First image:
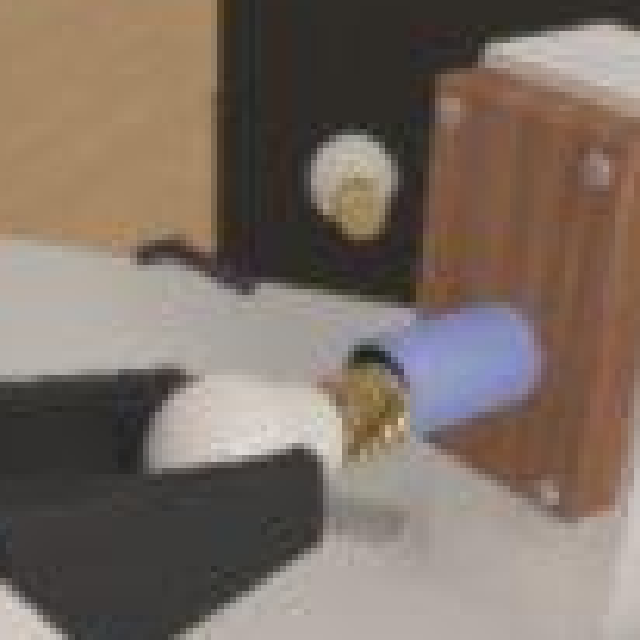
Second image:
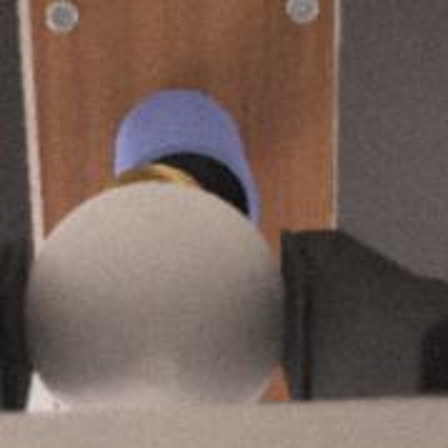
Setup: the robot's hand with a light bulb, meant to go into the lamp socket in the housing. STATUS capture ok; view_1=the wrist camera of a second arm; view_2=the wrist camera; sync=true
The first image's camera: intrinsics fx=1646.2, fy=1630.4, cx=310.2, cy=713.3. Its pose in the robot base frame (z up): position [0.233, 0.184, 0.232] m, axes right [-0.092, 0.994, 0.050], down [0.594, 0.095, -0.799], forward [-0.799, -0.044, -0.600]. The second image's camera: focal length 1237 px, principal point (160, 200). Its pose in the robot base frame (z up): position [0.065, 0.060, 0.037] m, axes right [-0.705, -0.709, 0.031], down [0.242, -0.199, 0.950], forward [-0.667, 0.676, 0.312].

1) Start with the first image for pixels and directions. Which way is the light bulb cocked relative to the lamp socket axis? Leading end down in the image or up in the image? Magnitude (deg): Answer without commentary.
up, 1 deg

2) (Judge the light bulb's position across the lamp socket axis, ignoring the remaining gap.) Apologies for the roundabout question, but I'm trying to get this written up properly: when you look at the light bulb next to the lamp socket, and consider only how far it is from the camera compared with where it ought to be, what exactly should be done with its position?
Move it farther from the camera

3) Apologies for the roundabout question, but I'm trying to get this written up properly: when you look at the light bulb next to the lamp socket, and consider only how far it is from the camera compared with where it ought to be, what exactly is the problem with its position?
It's too close to the camera
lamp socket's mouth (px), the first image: (376, 392)
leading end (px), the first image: (383, 405)
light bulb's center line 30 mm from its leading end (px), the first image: (256, 451)
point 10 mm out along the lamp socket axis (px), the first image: (336, 405)
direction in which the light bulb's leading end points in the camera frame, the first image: [0.78, -0.37, 0.51]
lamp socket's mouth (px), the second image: (185, 213)
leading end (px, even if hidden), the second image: (152, 219)
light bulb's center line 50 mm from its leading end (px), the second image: (157, 365)
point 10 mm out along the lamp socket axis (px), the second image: (188, 237)
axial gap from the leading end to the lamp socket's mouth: 2.5 mm
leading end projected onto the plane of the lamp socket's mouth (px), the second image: (152, 213)
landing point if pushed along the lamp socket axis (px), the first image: (393, 402)

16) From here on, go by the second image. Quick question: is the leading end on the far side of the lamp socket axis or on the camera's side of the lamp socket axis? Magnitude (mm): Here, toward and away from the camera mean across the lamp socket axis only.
camera's side, 0.4 mm

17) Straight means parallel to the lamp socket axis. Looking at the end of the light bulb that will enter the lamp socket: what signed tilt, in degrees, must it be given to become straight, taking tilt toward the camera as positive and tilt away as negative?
2°

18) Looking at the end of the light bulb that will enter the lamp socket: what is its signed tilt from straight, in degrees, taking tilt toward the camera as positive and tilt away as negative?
-2°

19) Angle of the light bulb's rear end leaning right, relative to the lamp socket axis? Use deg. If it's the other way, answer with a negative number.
0
